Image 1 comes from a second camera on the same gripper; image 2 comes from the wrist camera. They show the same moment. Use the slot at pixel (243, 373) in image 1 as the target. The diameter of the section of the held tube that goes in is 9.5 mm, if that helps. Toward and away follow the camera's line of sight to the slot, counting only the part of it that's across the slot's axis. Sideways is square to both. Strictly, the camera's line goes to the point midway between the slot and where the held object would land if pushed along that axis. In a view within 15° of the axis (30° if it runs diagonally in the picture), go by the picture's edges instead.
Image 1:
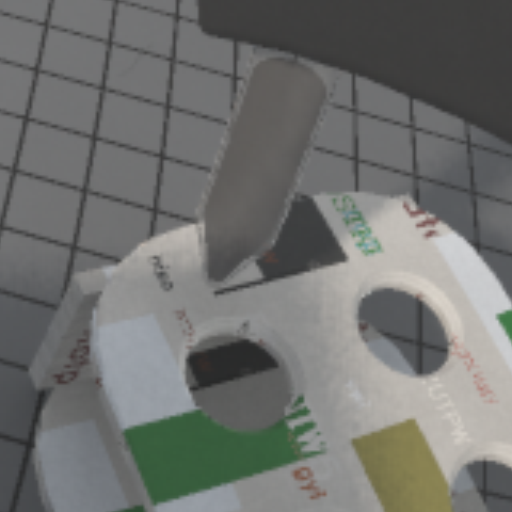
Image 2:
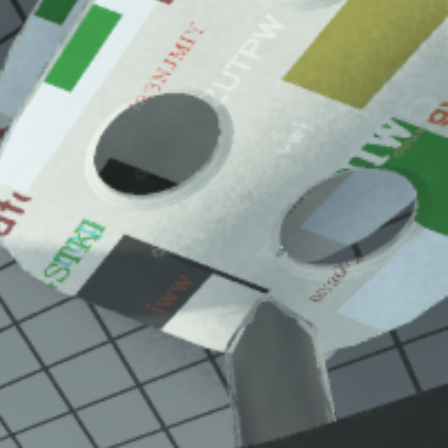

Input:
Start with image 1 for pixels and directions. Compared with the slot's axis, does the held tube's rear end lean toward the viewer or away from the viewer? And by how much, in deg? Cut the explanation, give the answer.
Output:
4° away
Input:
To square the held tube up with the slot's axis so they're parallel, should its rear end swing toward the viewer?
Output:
Yes
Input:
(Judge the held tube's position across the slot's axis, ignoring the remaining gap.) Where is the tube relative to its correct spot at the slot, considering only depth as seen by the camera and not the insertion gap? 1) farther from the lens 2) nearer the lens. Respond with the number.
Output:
1
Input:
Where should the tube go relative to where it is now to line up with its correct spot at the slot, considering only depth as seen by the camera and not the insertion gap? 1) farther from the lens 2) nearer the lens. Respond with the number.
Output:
2
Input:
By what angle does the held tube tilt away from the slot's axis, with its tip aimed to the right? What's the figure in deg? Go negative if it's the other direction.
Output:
5
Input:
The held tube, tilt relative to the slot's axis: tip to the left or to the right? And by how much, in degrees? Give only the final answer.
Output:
5° right
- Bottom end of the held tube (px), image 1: (213, 280)
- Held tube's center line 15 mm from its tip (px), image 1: (253, 180)
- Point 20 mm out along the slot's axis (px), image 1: (316, 257)
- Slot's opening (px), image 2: (348, 225)
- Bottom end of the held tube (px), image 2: (265, 303)
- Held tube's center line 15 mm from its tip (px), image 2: (276, 381)
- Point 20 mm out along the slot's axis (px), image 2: (392, 316)
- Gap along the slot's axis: 0.001 m
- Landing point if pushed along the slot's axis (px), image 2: (263, 298)
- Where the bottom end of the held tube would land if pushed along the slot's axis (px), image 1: (209, 287)
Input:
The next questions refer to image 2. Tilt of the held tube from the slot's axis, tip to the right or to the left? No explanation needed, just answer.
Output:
Right
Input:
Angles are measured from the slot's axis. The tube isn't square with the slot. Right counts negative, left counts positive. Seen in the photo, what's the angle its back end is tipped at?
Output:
5°
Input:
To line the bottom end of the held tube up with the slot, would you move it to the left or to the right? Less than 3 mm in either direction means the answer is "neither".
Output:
Right
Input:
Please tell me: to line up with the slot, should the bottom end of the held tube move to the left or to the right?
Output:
Right
